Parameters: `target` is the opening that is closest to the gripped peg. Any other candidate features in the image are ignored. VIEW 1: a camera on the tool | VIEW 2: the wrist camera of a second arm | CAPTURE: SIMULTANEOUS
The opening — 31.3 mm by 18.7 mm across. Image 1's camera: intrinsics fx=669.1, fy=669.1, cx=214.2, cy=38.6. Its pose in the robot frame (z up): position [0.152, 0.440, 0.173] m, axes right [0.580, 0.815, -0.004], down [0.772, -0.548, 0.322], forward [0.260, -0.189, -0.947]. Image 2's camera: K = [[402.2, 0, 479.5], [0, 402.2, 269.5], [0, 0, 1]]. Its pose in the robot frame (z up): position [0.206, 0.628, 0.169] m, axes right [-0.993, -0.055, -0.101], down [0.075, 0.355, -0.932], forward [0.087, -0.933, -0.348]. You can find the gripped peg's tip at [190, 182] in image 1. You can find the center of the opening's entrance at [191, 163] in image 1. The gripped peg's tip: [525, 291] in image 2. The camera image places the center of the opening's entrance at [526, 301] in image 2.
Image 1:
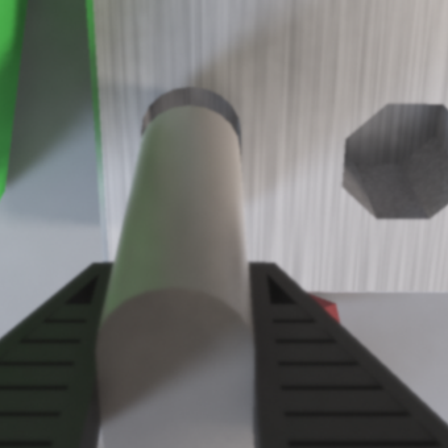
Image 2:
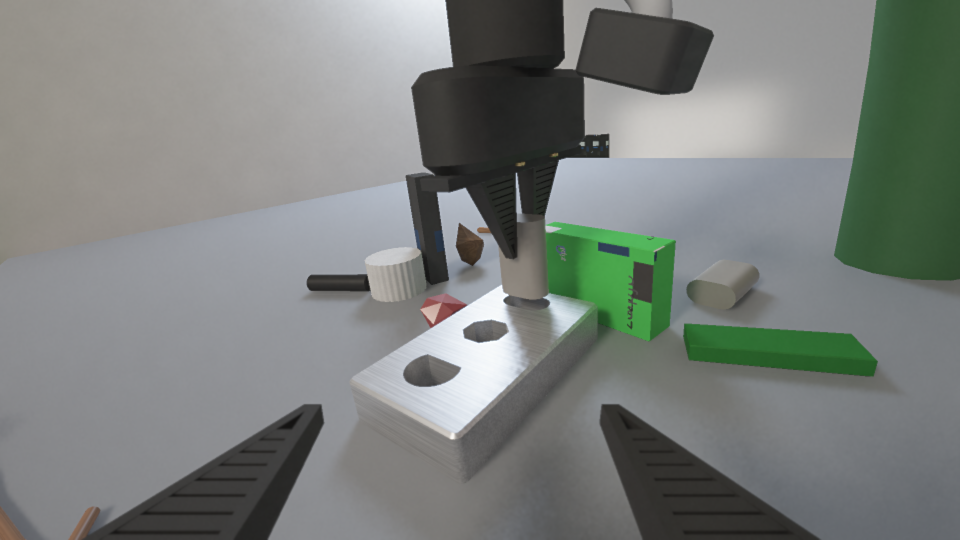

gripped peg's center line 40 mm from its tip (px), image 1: [179, 353]
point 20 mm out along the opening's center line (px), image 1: [186, 224]
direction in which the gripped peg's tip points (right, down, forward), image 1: [0.00, -0.33, 0.95]
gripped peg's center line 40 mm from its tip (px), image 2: [520, 228]
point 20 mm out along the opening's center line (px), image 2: [524, 271]
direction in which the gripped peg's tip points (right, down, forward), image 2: [0.11, 0.93, 0.35]
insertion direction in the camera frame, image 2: [0.10, 0.93, 0.35]
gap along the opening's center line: 7 mm
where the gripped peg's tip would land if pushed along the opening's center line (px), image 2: [525, 301]
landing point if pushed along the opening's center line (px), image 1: [191, 163]

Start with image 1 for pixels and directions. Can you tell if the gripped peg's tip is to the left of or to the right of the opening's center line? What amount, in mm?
0 mm
